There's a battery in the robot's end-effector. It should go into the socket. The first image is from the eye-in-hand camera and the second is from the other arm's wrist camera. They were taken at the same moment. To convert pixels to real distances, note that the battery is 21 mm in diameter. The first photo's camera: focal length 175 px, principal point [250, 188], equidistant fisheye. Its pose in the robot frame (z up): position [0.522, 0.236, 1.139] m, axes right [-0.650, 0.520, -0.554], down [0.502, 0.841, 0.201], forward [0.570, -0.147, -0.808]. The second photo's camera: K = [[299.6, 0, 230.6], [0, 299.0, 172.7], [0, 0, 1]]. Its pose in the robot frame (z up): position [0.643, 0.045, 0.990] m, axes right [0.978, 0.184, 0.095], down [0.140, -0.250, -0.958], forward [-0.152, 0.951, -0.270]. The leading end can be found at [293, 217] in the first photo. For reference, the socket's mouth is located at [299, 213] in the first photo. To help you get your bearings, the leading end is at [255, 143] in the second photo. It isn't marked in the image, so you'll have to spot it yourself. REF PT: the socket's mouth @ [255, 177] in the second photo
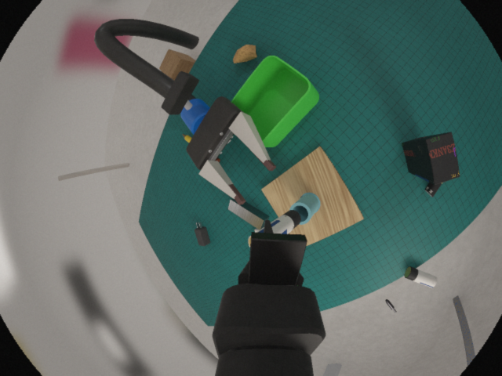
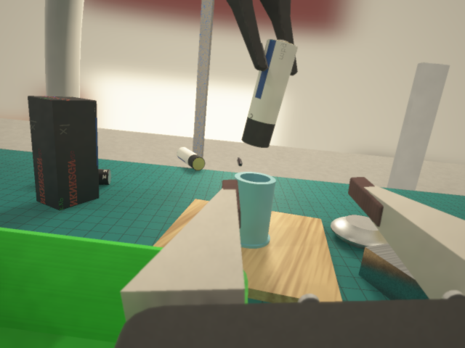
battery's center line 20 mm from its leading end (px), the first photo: [284, 224]
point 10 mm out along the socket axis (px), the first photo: [297, 216]
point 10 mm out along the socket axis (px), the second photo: [256, 165]
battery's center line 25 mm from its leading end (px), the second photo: [264, 110]
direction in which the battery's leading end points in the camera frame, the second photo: [-0.23, 0.92, 0.32]
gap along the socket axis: 26.8 mm
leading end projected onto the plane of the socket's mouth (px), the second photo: [250, 178]
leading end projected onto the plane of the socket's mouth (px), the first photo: [300, 210]
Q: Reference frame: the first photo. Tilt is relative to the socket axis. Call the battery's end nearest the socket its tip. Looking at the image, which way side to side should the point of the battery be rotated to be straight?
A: Left
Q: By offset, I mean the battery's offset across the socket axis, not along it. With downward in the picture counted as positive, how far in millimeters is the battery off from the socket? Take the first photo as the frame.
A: -4.4 mm
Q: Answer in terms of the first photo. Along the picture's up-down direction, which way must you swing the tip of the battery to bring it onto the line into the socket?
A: Downward
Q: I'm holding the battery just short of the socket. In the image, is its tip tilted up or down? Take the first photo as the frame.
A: Up
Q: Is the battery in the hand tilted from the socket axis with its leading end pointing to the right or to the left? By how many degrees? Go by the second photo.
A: left, 8°
